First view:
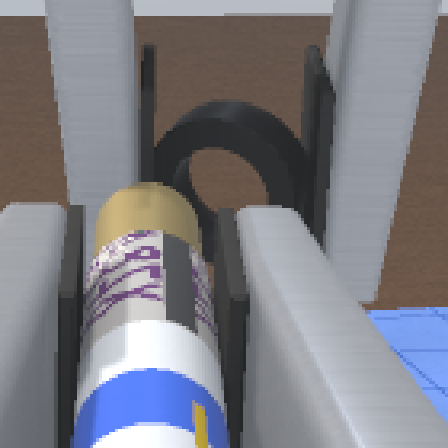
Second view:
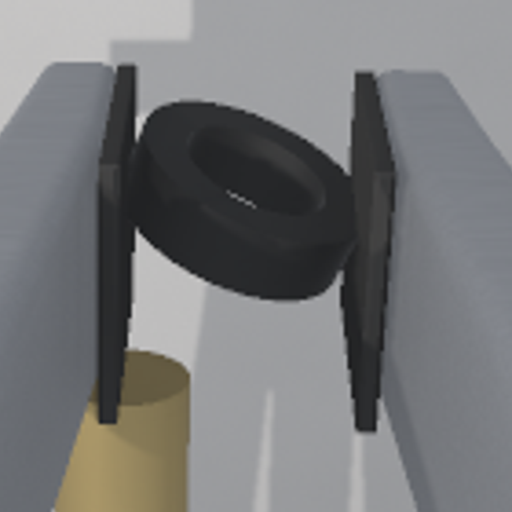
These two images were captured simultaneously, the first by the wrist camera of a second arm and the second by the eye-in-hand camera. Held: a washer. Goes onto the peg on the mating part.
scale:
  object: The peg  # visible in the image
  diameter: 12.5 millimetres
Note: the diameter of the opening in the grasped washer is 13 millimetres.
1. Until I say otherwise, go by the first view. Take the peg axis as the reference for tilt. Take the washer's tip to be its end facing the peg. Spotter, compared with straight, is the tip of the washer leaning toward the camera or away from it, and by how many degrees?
Away from the camera, 8°
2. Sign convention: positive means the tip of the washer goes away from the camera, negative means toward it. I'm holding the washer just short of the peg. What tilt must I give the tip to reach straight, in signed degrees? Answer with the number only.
-8
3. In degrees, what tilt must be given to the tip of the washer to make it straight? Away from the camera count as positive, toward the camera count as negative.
-8°
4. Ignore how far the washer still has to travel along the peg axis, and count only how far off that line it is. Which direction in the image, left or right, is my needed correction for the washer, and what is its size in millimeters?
Left, 9 mm
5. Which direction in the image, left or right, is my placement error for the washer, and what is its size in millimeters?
Right, 9 mm
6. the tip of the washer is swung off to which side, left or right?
left
